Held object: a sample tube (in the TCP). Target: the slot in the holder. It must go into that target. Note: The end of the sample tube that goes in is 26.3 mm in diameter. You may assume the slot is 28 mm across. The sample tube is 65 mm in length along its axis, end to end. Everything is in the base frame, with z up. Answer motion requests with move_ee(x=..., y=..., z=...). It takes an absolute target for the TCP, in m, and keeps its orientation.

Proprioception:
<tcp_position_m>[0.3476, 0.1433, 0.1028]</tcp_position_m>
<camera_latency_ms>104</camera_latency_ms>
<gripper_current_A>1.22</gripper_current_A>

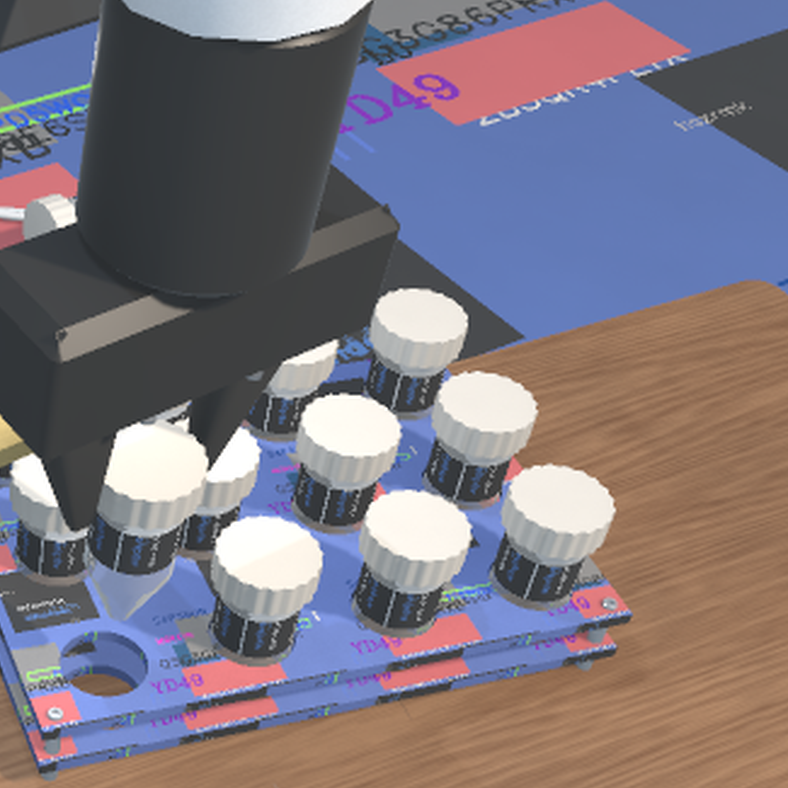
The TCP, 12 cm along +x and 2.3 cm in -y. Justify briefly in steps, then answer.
Now at [0.3476, 0.1433, 0.1028]
Move by [0.1200, -0.0230, 0.0000]
x: 0.3476 + 0.1200 = 0.4676
y: 0.1433 - 0.0230 = 0.1203
z: 0.1028 + 0.0000 = 0.1028
Final answer: move_ee(x=0.4676, y=0.1203, z=0.1028)
